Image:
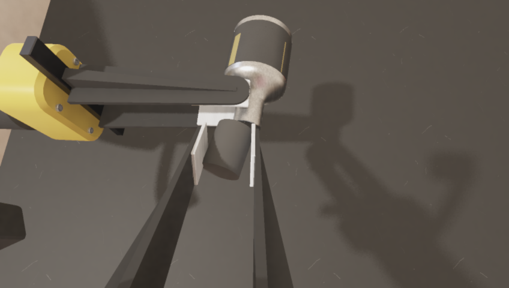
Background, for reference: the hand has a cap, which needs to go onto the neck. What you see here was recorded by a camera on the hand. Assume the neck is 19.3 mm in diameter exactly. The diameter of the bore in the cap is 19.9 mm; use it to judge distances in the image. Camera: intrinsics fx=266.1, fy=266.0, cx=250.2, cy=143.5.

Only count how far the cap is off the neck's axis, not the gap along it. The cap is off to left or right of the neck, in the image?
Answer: Left
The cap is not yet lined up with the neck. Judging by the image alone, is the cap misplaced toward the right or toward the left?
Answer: Toward the left
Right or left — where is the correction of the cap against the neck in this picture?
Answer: Right
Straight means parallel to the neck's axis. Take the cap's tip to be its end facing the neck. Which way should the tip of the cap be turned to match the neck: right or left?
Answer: Left
